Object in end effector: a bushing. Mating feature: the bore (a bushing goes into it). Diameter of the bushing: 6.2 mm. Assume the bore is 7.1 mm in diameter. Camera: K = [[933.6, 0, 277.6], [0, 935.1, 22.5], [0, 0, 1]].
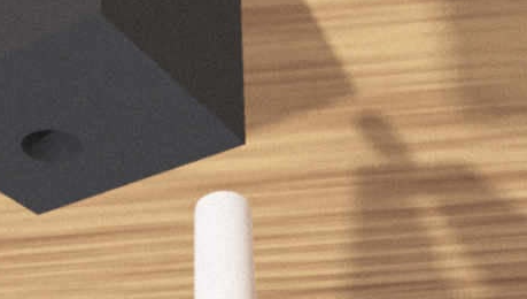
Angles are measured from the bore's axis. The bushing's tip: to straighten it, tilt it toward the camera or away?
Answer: Toward, by 12°.
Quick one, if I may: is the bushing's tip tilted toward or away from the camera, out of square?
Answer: Away
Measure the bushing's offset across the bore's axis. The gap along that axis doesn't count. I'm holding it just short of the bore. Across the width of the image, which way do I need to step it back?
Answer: To the left.
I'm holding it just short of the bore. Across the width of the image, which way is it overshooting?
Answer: To the right.
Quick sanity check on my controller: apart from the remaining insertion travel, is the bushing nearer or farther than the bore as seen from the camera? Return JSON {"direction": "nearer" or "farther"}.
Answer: {"direction": "nearer"}
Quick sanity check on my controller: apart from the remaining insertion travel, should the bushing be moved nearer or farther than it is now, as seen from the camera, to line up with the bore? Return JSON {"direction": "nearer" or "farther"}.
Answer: {"direction": "farther"}
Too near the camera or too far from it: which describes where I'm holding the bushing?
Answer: Too near the camera.
